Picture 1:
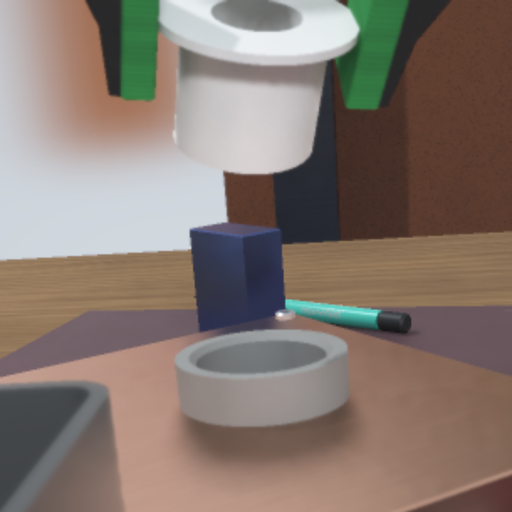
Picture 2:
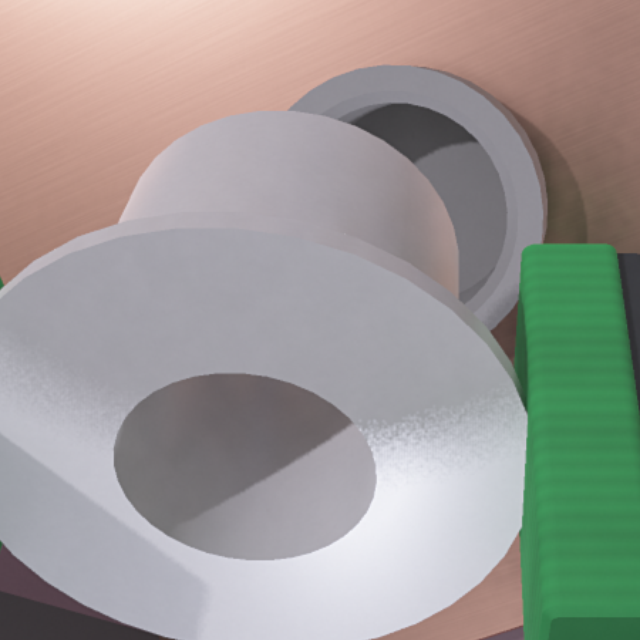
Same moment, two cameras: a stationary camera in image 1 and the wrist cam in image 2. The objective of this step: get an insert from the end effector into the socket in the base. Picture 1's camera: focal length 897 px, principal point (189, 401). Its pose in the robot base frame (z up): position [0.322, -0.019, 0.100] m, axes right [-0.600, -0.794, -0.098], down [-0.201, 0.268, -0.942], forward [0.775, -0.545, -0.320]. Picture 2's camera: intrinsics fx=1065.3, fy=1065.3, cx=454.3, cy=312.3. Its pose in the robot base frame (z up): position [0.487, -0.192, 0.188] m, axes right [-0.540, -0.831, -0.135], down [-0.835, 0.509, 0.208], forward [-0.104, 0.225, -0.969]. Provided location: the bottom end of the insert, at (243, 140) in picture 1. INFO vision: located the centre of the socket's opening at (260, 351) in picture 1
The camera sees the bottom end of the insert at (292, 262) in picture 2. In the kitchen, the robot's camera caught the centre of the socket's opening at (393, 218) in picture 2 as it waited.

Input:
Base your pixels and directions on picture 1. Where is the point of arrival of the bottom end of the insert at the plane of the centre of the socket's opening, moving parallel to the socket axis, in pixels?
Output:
(259, 350)
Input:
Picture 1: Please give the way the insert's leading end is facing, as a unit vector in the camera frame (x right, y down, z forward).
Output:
[-0.06, 0.74, 0.67]
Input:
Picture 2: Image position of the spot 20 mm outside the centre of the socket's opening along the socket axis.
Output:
(363, 237)
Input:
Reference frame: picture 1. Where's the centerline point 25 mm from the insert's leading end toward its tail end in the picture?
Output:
(255, 31)
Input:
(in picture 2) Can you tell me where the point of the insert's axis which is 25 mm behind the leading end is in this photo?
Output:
(253, 441)
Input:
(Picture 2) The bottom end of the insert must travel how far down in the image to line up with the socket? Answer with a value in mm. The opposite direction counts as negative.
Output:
1.9
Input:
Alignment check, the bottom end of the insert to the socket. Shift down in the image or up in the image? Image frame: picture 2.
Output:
down
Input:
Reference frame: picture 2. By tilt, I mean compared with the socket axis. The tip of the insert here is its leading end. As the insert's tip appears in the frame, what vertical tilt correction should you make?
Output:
Tip tilted down
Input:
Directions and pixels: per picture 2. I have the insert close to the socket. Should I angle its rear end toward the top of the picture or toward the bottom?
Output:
Top
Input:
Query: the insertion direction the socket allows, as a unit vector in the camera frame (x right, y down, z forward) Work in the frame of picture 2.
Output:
[0.13, -0.21, 0.97]
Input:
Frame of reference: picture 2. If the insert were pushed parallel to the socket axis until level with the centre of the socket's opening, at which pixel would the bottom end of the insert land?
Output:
(392, 205)
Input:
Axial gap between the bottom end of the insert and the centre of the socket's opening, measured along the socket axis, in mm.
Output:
50.9 mm
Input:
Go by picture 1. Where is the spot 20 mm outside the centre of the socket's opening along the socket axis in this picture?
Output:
(254, 272)
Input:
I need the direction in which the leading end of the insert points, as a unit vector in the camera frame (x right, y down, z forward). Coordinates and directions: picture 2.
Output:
[0.00, -0.59, 0.80]
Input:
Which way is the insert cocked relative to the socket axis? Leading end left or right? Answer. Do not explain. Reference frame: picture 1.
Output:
left
